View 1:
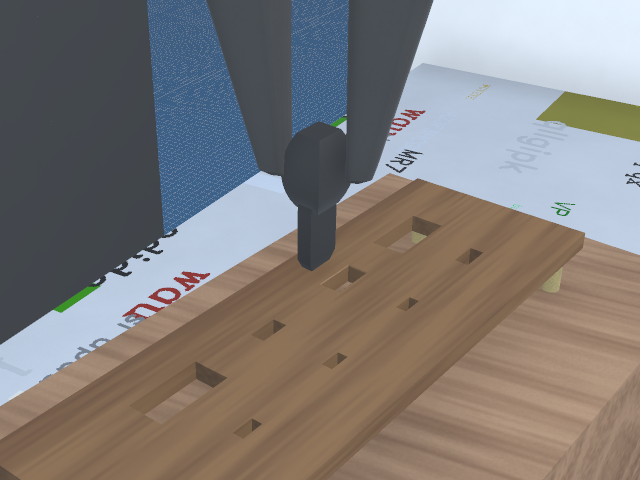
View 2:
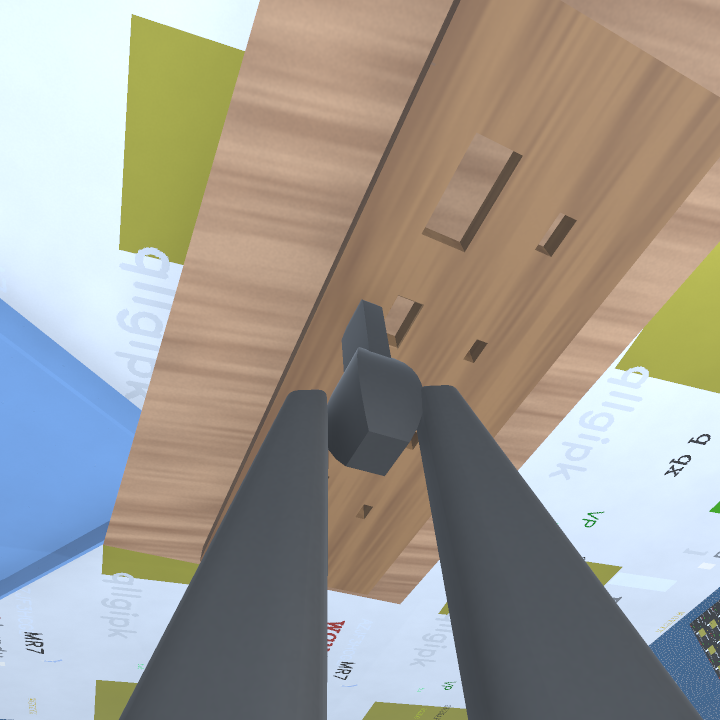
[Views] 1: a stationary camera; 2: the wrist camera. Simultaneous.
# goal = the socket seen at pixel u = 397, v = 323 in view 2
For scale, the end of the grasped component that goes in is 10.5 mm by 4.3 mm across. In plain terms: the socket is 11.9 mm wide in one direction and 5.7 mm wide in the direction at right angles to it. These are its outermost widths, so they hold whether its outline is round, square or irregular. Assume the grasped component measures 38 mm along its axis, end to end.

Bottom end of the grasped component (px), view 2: [360, 315]

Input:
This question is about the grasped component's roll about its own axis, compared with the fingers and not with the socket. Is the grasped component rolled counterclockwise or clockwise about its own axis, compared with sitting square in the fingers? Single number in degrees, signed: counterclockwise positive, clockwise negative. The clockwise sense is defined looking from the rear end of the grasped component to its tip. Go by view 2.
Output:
-25
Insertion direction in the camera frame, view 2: [-0.05, -0.59, 0.80]
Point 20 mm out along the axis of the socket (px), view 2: [409, 381]
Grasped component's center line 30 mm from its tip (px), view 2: [372, 417]

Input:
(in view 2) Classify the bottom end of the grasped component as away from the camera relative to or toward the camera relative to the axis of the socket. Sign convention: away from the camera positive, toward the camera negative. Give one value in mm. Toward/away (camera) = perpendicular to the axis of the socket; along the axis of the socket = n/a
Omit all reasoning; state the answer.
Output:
-4
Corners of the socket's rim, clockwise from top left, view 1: [320, 284], [348, 265], [366, 272], [339, 291]
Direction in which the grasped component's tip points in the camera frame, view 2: [-0.07, -0.62, 0.78]

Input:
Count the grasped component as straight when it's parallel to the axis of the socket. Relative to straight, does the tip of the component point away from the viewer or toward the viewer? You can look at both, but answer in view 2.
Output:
toward

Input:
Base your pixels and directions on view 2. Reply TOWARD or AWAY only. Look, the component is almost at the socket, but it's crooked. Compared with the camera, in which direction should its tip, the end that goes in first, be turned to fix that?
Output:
AWAY
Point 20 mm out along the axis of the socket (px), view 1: [345, 209]
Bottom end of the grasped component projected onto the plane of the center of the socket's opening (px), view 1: [316, 268]
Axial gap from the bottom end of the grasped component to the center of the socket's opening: 2 mm
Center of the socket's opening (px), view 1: [343, 278]
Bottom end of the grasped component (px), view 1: [316, 263]
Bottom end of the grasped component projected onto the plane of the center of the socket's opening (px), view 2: [360, 311]
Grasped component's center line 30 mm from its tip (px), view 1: [318, 160]

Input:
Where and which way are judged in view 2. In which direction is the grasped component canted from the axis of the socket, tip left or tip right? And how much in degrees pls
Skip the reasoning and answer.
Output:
Left, 1°

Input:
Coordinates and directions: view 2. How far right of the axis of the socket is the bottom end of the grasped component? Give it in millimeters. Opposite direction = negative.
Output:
-8

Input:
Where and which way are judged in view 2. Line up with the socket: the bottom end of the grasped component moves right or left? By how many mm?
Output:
Right, 8 mm
